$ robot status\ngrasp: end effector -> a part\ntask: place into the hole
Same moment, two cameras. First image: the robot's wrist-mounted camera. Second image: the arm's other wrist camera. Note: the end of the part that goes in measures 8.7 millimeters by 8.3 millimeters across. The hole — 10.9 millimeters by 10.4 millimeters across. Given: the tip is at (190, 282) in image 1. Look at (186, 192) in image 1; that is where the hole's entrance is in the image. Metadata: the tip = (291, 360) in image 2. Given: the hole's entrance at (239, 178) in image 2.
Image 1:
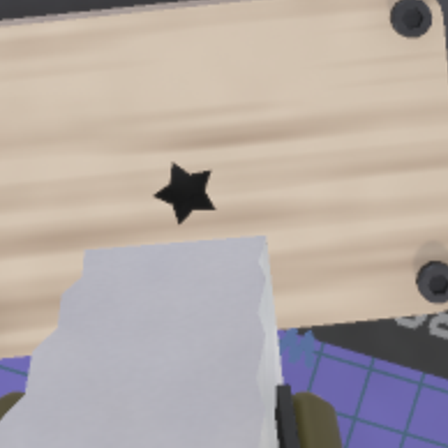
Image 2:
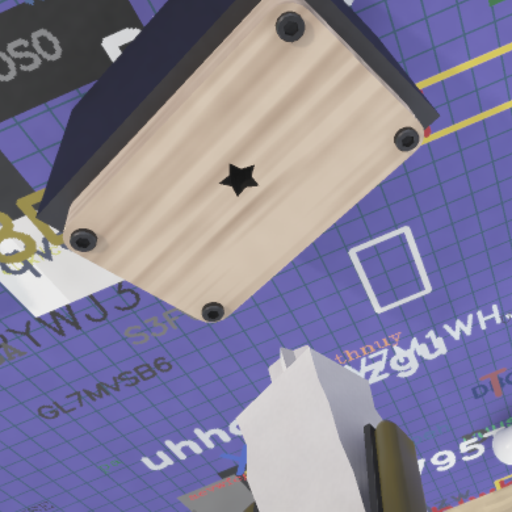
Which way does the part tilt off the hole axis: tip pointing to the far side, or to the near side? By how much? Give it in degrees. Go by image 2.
4° to the far side
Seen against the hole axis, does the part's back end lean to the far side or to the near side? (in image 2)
near side
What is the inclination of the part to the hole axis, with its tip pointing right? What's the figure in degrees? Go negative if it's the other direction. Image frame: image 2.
-5
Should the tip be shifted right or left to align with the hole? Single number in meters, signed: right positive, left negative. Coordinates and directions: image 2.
-0.0043
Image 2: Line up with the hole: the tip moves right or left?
left
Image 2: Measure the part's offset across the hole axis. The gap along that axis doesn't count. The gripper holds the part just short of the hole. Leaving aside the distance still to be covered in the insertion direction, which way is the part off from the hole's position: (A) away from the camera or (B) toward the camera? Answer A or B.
A
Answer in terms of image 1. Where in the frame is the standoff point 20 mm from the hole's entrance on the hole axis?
(189, 230)
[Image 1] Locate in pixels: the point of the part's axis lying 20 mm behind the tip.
(174, 363)
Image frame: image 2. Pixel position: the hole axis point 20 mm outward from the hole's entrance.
(246, 223)
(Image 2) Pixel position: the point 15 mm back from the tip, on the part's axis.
(311, 423)
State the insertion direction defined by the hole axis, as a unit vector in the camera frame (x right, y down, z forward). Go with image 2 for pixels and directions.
[-0.20, -0.56, 0.81]
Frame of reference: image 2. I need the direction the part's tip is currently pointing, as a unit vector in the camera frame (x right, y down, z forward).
[-0.27, -0.49, 0.83]
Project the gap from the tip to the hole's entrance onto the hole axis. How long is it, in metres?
0.0587 m
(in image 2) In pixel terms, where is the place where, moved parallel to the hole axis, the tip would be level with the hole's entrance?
(258, 191)
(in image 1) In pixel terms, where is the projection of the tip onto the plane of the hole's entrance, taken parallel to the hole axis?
(180, 154)
